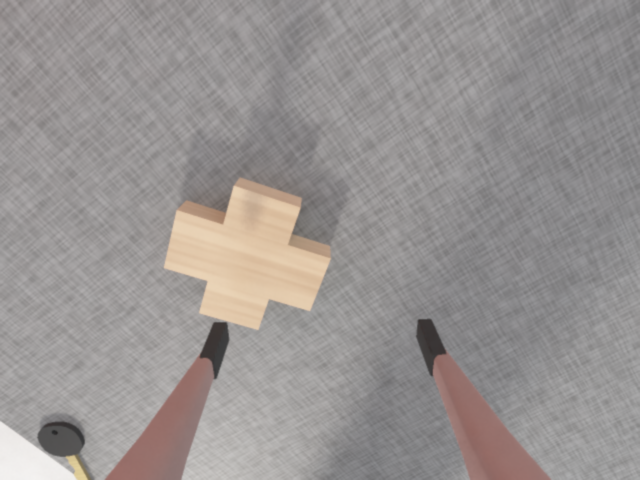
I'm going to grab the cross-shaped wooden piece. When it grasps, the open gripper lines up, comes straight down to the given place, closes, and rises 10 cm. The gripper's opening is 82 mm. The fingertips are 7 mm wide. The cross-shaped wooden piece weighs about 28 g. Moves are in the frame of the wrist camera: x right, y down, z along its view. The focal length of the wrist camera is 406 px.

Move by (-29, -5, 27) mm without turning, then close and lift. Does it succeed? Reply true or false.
true

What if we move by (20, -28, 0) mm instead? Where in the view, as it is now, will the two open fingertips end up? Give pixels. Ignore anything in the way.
(275, 267) and (463, 264)

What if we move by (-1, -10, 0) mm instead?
(227, 307) and (415, 304)

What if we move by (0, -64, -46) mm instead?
(196, 163) and (450, 159)

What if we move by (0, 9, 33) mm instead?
(243, 333) and (401, 331)

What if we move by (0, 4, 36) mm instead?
(244, 324) and (400, 321)

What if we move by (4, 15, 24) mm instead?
(246, 349) and (412, 347)

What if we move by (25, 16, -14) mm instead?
(283, 378) and (487, 375)
